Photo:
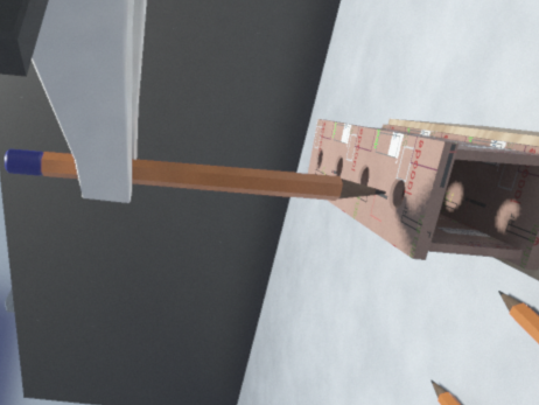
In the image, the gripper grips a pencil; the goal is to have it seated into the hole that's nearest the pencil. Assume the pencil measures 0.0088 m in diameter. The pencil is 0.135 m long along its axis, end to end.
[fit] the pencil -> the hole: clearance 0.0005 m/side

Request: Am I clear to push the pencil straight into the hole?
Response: Yes. It's lined up and straight, so push it straight in.
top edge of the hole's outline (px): (399, 179)
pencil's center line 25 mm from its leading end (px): (313, 186)
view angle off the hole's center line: 66°
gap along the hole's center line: 4 mm
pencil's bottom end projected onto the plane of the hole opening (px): (396, 193)
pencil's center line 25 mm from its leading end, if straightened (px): (313, 186)
